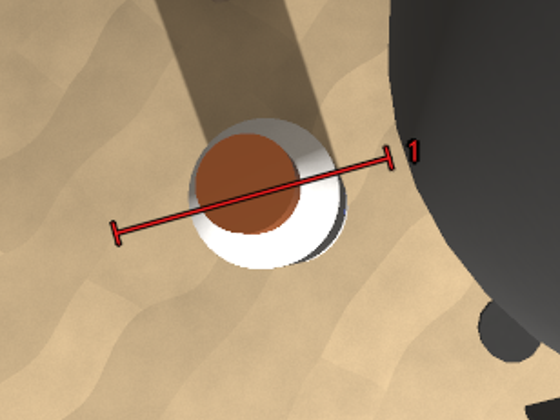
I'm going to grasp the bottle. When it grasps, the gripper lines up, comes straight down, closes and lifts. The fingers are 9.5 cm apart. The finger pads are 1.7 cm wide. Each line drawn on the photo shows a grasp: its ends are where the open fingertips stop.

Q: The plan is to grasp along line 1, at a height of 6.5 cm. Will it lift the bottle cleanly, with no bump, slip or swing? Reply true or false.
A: true
